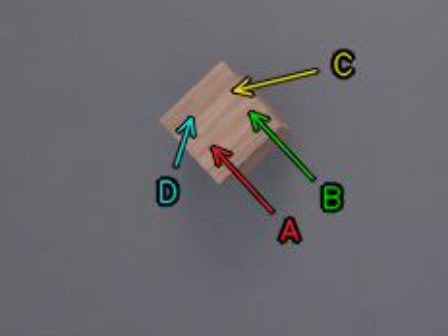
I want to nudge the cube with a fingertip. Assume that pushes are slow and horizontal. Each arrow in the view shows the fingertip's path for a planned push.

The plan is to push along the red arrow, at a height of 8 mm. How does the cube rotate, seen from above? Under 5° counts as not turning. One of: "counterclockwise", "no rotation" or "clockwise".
clockwise
